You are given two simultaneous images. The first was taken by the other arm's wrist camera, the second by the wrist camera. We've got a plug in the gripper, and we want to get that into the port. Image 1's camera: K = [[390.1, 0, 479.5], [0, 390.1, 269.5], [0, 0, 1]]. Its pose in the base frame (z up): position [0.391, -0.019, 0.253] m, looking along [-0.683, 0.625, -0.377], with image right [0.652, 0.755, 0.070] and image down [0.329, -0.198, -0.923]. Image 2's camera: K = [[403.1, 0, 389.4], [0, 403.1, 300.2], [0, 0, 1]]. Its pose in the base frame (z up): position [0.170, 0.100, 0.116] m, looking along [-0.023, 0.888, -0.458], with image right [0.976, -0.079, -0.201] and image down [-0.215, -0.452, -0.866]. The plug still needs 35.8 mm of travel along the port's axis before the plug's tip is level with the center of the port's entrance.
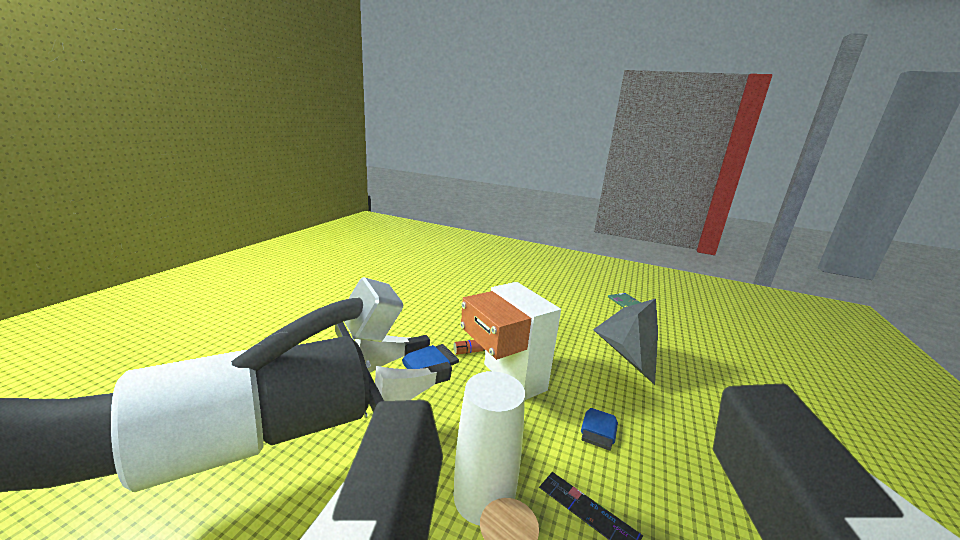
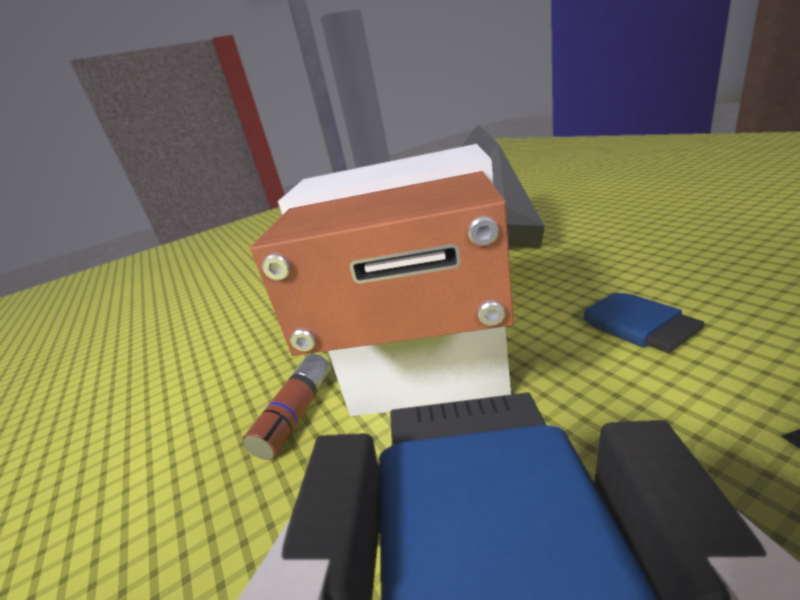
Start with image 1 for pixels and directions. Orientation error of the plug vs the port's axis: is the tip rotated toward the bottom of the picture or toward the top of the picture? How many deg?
Up, 3°

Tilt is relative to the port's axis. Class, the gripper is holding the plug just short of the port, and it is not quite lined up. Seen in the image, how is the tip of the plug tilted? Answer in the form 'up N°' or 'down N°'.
up 3°

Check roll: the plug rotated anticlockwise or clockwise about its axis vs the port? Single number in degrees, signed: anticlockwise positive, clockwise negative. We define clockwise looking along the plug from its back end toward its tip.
-4

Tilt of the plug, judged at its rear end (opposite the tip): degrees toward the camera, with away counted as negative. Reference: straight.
4°

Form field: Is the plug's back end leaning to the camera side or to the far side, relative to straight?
The back end leans 4° to the camera side.

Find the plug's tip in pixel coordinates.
[450, 353]

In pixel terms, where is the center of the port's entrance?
[482, 324]

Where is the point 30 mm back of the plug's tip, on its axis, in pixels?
[419, 364]

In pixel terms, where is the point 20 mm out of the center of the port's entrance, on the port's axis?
[462, 330]

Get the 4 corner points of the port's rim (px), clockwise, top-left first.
[474, 316], [490, 329], [489, 333], [474, 320]

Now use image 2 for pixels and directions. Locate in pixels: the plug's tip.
[460, 408]

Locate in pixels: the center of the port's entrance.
[404, 264]

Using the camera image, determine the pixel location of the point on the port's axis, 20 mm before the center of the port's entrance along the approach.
[401, 305]

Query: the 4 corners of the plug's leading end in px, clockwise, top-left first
[389, 408], [530, 390], [529, 409], [392, 426]

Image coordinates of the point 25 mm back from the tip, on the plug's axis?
[500, 555]

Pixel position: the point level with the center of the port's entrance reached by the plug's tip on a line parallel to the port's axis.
[446, 307]

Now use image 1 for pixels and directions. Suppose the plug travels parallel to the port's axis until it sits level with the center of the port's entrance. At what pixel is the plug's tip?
[486, 342]

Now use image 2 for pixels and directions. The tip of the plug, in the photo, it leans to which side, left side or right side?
left

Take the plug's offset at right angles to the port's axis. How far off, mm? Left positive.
-10 mm
